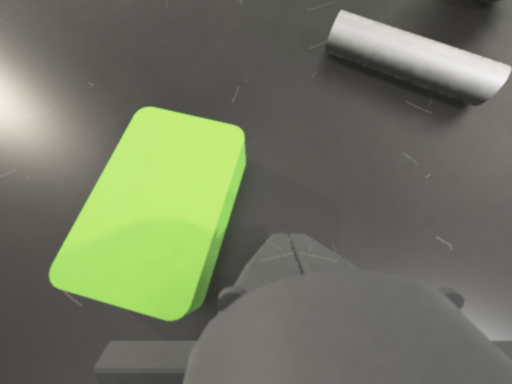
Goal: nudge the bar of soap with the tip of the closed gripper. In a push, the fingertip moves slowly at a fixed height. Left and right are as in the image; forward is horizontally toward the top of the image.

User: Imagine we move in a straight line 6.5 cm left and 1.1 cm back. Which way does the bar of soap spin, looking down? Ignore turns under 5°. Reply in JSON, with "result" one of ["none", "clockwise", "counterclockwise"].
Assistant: {"result": "clockwise"}

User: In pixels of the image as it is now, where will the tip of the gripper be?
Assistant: (117, 272)

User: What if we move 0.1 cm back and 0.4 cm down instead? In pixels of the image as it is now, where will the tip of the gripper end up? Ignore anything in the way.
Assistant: (286, 247)
